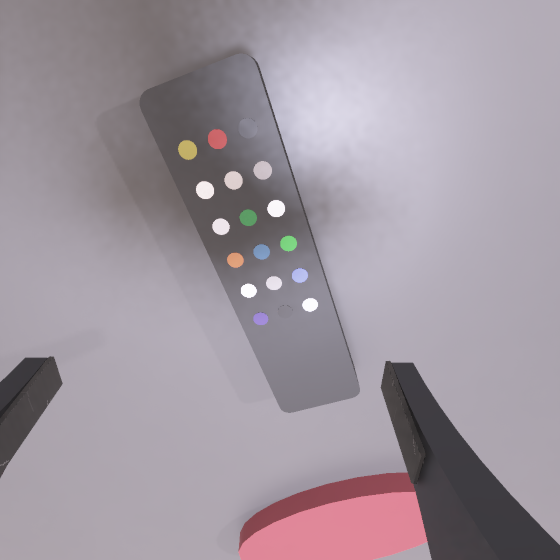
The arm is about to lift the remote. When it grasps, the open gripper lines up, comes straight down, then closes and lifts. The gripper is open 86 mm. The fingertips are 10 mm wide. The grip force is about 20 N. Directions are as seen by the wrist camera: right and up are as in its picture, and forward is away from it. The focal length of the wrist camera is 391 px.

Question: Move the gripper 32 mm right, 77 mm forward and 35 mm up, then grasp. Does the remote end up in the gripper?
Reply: No.

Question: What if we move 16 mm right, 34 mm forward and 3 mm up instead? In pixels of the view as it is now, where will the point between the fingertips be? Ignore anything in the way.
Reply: (280, 340)

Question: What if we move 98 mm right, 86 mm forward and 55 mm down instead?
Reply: (450, 444)

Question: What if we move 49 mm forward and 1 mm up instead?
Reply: (240, 340)

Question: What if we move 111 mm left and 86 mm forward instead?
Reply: (19, 330)

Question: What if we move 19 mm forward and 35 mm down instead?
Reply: (230, 468)

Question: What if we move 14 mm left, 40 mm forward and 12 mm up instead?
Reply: (199, 314)
